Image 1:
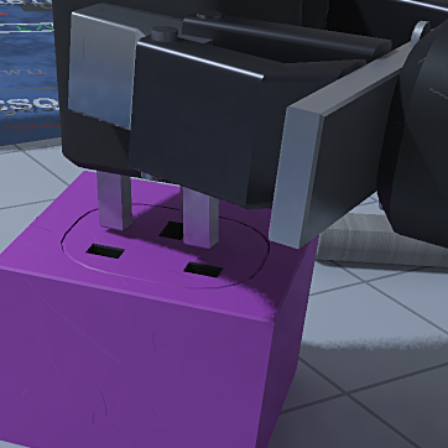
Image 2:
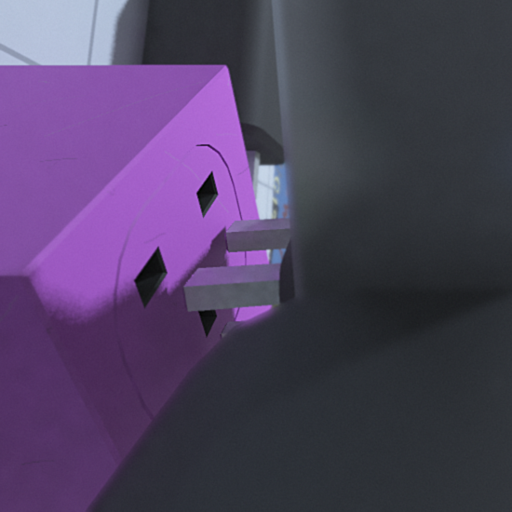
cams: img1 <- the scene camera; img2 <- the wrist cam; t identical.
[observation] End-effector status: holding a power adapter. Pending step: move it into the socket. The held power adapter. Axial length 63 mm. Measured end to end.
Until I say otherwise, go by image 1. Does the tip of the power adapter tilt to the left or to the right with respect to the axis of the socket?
Right
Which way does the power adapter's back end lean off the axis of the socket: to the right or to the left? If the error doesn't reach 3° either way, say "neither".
Left
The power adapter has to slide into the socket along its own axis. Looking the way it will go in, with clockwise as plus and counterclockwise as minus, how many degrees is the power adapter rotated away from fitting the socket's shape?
+16°
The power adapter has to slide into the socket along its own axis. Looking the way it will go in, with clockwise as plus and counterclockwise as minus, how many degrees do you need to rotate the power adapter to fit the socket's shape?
-16°
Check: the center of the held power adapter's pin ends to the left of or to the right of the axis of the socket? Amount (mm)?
2.6 mm right
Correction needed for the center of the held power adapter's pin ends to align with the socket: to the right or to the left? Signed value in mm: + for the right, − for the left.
-2.6
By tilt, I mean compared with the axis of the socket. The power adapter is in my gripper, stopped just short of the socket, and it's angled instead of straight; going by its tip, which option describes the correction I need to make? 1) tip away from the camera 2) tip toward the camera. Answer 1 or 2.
1
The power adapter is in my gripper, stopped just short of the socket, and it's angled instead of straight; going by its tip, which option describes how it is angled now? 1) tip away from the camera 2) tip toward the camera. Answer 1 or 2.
2
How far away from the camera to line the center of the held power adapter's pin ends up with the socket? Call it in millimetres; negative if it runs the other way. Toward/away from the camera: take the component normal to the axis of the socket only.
-6.5
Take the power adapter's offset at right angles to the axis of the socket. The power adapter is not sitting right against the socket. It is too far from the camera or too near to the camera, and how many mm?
Too far from the camera, by 6.5 mm.
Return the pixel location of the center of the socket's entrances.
(165, 243)
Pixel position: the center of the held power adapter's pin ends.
(179, 220)
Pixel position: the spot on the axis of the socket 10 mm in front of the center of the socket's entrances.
(169, 201)
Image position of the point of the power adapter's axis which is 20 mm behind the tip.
(178, 134)
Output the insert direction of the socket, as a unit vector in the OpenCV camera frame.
[-0.03, 0.85, 0.53]
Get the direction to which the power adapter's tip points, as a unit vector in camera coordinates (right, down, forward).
[0.07, 0.87, 0.49]
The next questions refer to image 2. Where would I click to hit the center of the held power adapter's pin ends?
(219, 310)
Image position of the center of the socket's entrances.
(196, 275)
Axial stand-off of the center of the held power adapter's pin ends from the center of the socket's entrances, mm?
2.8 mm
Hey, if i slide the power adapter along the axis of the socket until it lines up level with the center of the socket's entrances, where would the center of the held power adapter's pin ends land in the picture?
(203, 310)
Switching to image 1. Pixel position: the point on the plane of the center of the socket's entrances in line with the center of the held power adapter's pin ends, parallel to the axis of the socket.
(178, 232)
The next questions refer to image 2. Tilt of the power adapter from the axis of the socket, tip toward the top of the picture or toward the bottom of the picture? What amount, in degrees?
4° down
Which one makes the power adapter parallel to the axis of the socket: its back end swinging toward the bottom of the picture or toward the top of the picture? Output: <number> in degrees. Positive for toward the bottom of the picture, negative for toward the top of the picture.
+4
